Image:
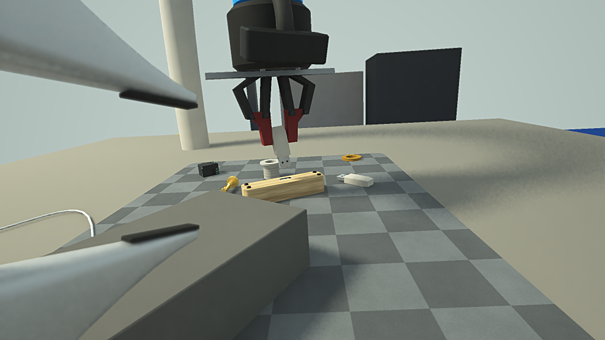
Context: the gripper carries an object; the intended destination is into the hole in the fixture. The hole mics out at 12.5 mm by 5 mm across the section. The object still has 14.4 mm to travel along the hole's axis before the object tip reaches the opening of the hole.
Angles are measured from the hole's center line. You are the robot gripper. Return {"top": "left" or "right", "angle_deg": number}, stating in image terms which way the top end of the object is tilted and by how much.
{"top": "left", "angle_deg": 7.9}

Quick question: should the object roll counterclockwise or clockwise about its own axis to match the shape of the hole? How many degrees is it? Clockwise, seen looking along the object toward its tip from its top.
Unclear from this view: probably between 27.0 deg clockwise and 15.0 deg counterclockwise. I'd look again from closer, or from another side.

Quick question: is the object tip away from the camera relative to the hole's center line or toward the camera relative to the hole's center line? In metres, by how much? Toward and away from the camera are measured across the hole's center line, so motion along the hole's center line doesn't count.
Unclear from this view: probably between 0.015 m toward and 0.001 m away. A closer look or another angle would help.
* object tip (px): (285, 166)
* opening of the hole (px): (285, 178)
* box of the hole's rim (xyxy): [279, 177, 291, 180]
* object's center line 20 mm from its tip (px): (281, 148)
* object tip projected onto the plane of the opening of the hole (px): (286, 179)
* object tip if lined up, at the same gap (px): (284, 166)
